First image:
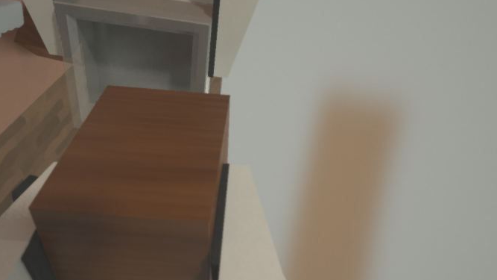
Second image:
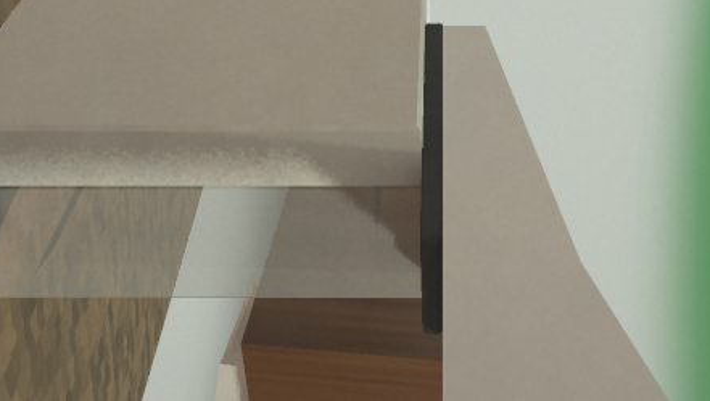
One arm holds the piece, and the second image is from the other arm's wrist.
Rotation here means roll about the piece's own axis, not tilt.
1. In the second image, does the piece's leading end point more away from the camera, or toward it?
Toward

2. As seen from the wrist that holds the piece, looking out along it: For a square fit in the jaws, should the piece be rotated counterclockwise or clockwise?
Counterclockwise

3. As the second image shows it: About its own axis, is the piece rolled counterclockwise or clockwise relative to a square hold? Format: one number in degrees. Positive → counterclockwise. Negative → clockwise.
3
